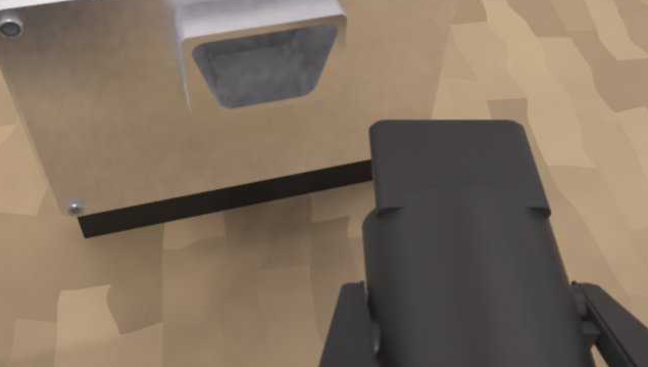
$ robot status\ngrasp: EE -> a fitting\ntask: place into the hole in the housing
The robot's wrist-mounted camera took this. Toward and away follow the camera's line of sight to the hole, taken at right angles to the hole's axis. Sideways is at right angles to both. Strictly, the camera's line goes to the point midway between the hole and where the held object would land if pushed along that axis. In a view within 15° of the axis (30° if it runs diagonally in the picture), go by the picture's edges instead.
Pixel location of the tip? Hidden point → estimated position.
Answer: [440, 151]

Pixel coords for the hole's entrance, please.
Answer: [267, 69]

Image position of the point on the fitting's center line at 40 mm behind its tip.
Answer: [473, 320]

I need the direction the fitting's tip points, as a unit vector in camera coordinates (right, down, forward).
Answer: [0.00, -0.70, 0.71]

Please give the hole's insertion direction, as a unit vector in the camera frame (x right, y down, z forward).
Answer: [-0.26, -0.70, 0.67]

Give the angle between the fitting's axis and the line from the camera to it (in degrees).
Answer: 47 degrees

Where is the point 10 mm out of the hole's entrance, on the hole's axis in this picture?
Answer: [277, 98]

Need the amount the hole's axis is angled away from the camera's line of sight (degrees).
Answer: 42 degrees

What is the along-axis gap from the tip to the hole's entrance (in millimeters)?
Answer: 29.2 mm

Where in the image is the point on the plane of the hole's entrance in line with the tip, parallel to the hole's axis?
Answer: [392, 64]

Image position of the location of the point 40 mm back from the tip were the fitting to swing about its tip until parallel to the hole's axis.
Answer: [530, 316]

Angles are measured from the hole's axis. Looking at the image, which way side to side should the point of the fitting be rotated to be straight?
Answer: Left

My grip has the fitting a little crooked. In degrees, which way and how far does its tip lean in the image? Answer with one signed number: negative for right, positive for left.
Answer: -14°

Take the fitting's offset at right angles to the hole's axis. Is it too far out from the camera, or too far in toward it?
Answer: Too far out from the camera, 15.4 mm.

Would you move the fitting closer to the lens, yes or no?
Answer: Yes

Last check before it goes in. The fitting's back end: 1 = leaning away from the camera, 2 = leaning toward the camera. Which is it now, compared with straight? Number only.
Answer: 2

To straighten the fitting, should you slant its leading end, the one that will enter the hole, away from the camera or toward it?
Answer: toward
